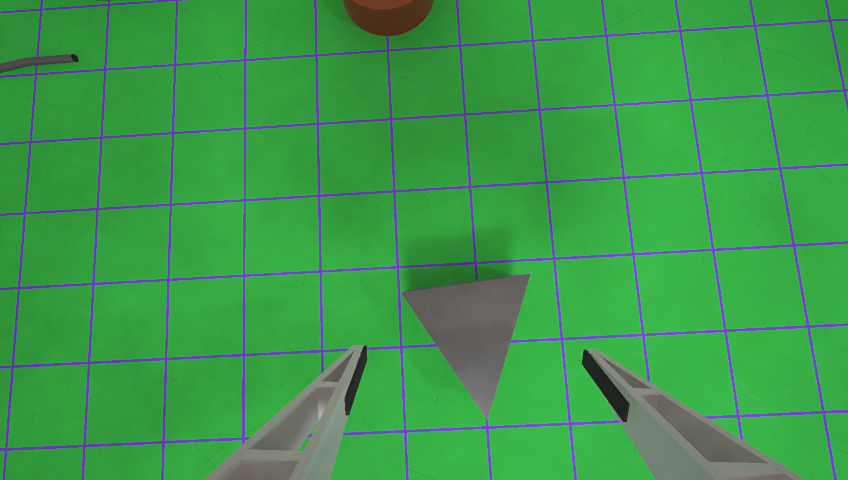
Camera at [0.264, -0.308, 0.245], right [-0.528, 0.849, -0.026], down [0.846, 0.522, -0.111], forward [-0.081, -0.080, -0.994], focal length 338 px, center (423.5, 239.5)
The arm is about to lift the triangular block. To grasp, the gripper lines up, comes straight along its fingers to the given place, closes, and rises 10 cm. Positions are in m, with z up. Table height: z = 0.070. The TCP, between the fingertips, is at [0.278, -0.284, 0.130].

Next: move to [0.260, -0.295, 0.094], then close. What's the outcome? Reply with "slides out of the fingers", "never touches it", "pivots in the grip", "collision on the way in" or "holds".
holds

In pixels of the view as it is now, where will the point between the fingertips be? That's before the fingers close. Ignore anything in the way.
[462, 286]

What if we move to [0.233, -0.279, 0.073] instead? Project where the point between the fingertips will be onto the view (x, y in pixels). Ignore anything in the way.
[513, 256]

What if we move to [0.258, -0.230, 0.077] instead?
[579, 354]

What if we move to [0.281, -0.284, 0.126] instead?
[468, 358]

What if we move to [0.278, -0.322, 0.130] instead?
[375, 291]

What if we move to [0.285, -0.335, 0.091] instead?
[358, 287]

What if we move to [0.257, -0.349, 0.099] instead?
[362, 214]
